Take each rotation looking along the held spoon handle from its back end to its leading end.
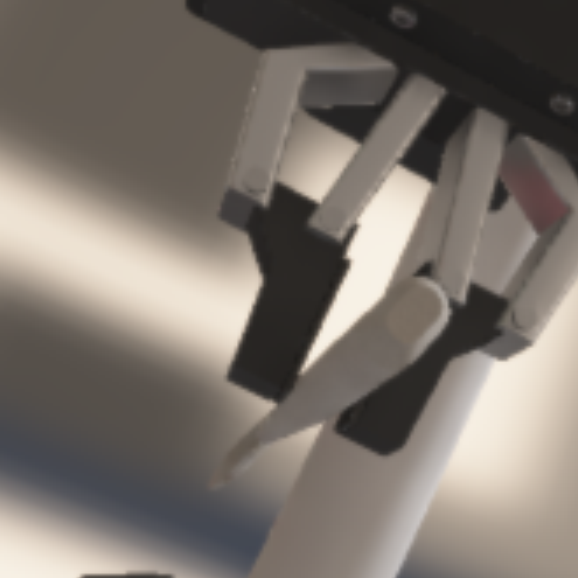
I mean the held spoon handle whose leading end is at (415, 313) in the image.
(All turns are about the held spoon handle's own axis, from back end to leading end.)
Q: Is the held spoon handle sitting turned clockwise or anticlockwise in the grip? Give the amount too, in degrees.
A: 18° anticlockwise
